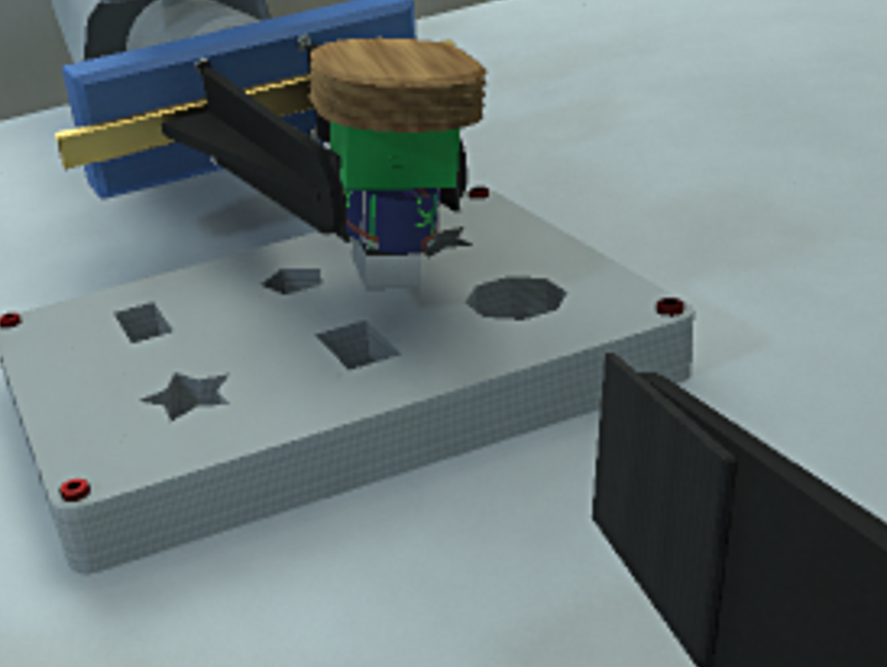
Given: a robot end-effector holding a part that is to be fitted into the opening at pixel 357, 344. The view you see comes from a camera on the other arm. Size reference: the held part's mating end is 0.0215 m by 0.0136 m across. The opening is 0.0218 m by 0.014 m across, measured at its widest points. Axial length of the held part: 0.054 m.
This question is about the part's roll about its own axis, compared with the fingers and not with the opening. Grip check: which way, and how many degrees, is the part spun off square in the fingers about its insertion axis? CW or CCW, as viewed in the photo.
CW 14°

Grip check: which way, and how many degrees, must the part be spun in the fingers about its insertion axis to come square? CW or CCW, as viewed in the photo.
CCW 14°

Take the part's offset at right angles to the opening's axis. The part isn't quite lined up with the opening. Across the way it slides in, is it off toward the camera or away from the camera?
away

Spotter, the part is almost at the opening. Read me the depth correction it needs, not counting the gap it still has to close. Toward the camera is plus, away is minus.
+18.5 mm

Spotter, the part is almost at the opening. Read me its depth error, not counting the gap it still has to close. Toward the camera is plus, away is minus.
-18.5 mm

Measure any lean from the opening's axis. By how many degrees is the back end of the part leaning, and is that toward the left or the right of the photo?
8°, toward the right.

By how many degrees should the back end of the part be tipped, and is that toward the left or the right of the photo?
8°, toward the left.

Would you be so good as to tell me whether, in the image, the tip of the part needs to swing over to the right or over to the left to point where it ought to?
It needs to swing 8° over to the right.

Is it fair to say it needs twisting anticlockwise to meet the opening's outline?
Yes

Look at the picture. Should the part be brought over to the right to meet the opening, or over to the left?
left

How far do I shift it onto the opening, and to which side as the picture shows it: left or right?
8.5 mm to the left

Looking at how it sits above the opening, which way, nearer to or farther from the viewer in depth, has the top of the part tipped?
Away from the viewer
